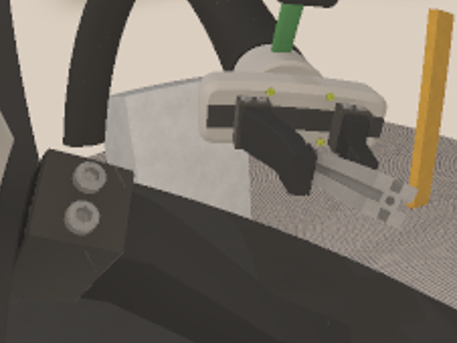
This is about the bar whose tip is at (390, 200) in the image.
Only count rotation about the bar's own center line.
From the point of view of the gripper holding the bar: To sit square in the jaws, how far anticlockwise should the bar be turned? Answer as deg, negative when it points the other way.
-16.6
